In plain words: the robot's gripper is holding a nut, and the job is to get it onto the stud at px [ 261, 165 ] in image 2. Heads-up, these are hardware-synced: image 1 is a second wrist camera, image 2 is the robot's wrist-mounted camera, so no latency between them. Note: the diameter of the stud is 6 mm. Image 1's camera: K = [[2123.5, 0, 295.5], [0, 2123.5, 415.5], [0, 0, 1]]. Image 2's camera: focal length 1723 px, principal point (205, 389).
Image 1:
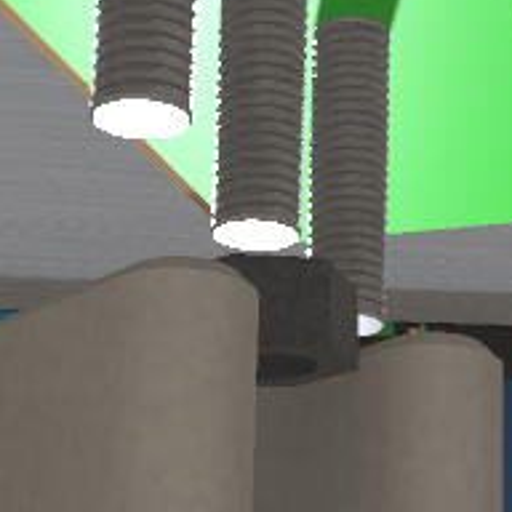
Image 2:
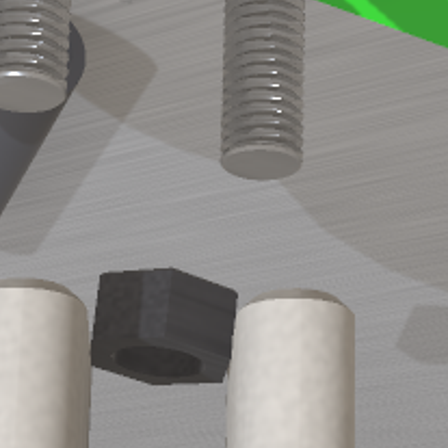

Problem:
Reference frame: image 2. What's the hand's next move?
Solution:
Tilt the nut's back end 4° right, pivoting on its leading end. Move the nut 6.4 mm right and 3.1 mm towards the camera. Then push it straight on.
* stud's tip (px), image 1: (141, 120)
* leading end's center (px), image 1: (260, 277)
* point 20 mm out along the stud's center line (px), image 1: (123, 465)
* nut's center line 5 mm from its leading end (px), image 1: (261, 365)
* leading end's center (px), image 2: (166, 293)
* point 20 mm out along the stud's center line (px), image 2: (255, 441)
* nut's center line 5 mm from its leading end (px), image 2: (158, 360)
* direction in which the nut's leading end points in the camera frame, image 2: [0.10, -0.95, 0.30]
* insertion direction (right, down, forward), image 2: [0.03, -0.96, 0.27]
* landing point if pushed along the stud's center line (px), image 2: (170, 180)
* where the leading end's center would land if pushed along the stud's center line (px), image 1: (265, 133)
